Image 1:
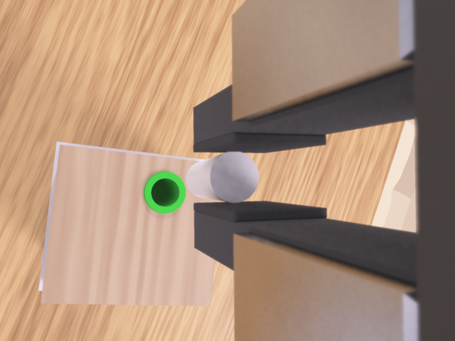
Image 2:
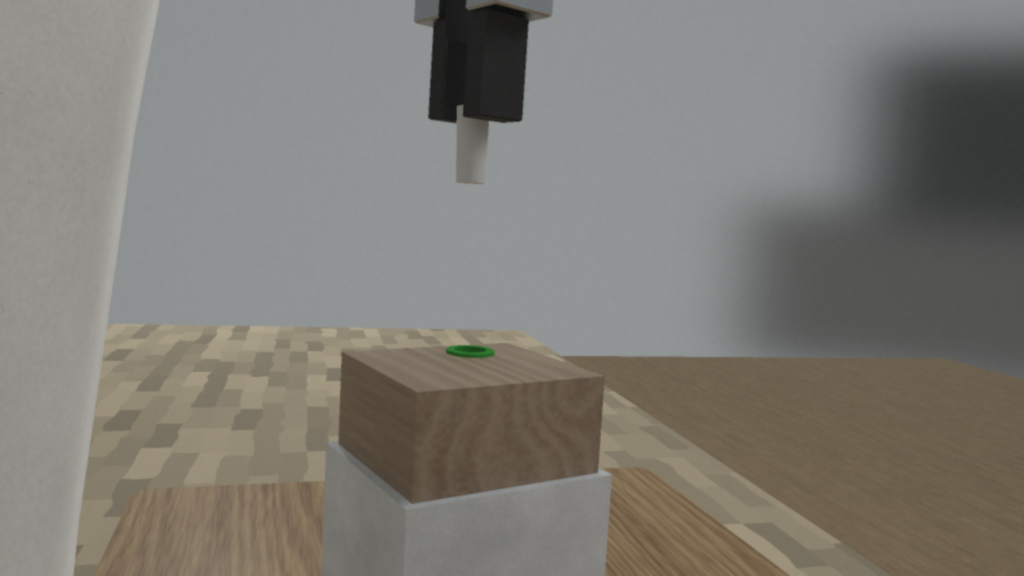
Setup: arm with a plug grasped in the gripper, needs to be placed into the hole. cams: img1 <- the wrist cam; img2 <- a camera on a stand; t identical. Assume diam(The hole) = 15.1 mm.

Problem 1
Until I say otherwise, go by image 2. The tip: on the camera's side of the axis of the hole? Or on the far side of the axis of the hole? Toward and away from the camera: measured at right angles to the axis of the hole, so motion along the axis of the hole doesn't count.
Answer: far side
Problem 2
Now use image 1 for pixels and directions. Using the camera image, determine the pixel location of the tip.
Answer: (203, 179)
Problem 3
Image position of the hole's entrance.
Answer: (165, 192)
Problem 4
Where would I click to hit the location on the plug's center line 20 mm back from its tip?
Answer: (220, 178)
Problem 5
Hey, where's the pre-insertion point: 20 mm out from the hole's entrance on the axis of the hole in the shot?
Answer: (172, 193)
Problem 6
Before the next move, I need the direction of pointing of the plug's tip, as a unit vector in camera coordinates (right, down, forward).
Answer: [-0.32, 0.04, 0.95]
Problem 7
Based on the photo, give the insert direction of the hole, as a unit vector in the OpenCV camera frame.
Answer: [-0.31, 0.01, 0.95]
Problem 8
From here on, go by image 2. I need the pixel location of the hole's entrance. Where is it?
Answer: (470, 349)
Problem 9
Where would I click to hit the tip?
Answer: (470, 182)
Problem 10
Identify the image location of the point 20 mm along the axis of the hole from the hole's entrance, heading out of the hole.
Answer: (472, 306)
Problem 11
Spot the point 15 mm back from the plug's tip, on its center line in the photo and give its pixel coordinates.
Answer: (471, 149)
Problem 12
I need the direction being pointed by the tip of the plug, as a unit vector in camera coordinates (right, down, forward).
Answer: [-0.04, 1.00, 0.07]
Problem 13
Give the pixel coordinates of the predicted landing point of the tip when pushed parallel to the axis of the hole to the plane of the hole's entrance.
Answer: (461, 346)
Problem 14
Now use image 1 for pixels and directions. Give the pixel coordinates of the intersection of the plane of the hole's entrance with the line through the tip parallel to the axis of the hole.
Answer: (166, 178)
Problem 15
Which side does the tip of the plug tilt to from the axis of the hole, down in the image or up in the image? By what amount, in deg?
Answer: 2° down
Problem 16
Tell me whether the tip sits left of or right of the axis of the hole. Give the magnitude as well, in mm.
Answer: 0.3 mm right
